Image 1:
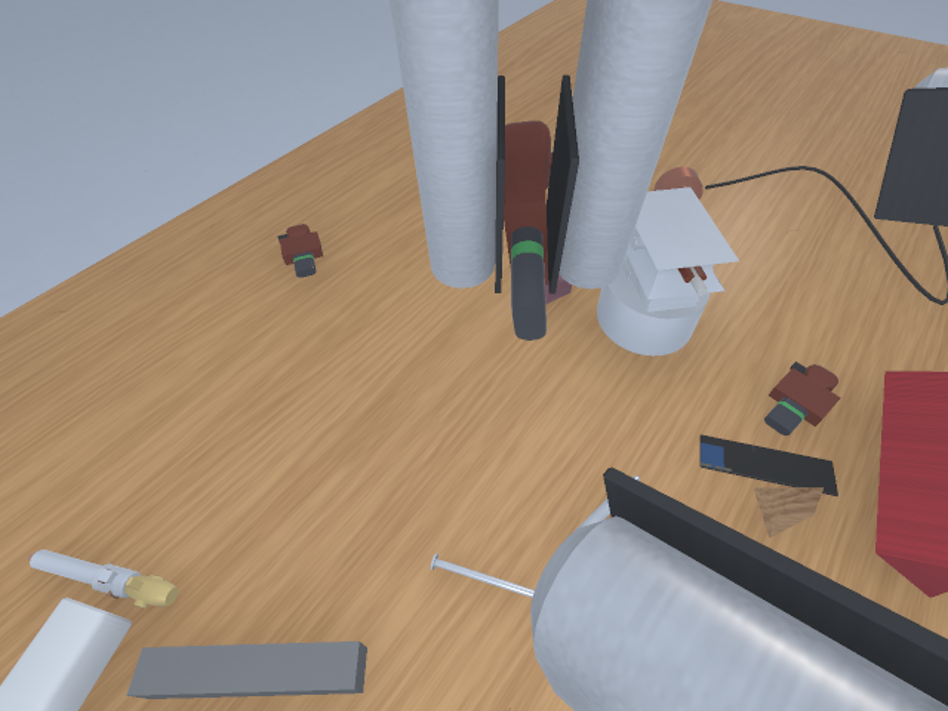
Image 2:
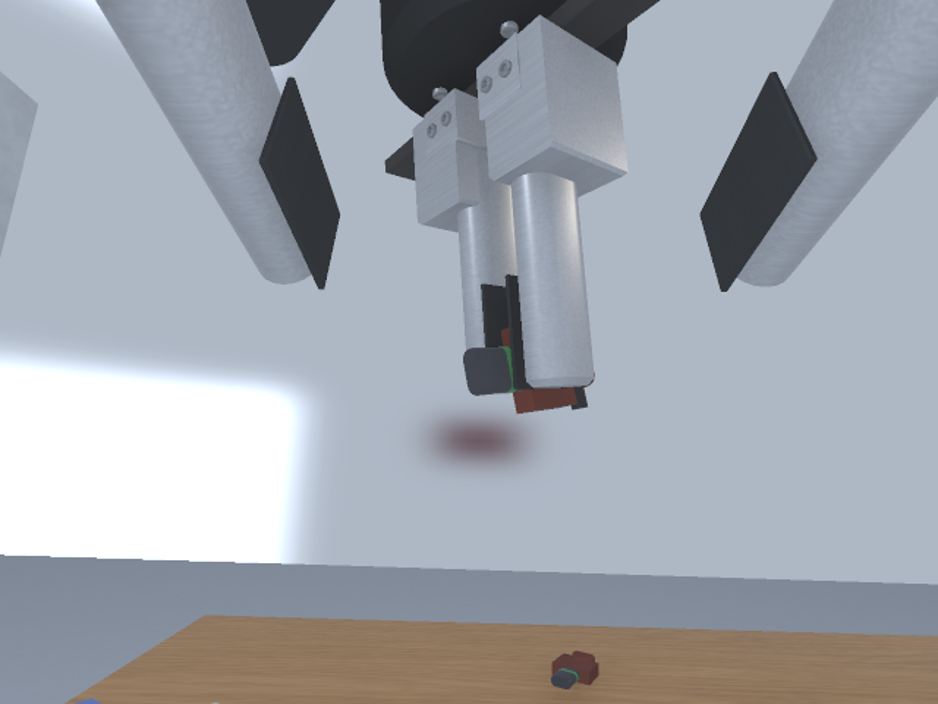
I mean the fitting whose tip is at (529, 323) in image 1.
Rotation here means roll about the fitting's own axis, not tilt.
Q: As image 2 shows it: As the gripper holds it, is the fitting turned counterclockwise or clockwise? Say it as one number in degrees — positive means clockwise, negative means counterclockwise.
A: -7
